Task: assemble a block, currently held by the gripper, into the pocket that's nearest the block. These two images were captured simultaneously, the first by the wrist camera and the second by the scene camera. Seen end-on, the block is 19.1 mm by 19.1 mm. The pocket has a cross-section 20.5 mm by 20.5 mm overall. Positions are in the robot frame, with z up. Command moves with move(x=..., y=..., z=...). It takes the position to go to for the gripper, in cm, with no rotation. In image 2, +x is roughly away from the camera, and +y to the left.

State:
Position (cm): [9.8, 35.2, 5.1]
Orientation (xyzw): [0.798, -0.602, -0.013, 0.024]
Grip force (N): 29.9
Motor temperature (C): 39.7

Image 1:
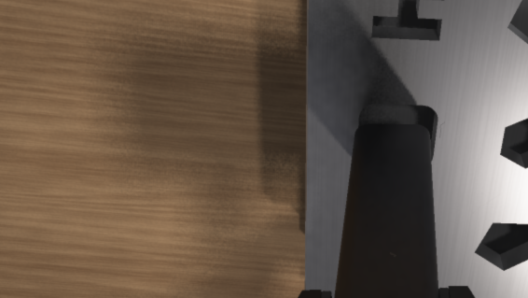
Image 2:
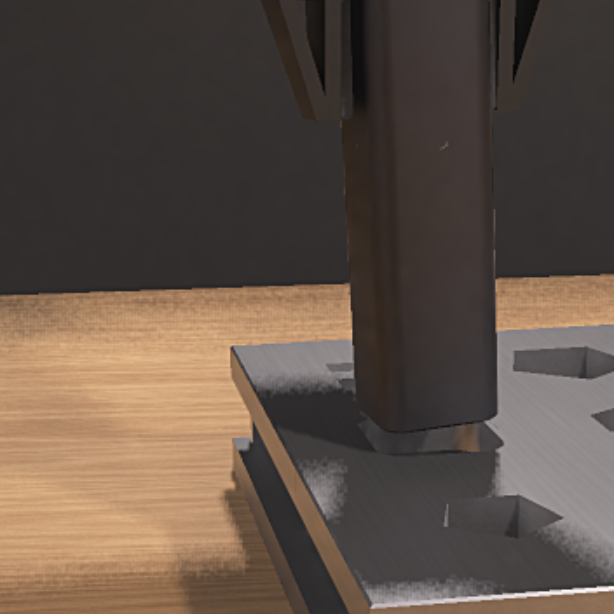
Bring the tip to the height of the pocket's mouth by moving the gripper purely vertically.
move(x=9.8, y=35.2, z=4.6)
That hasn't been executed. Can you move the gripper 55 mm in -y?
move(x=9.8, y=29.7, z=5.1)
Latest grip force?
29.9 N
